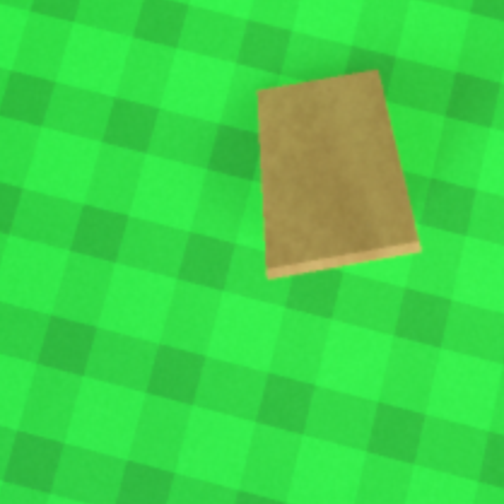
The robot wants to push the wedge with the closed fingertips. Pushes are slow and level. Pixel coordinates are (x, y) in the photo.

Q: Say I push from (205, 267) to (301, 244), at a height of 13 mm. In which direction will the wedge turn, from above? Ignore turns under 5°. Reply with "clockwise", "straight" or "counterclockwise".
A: counterclockwise
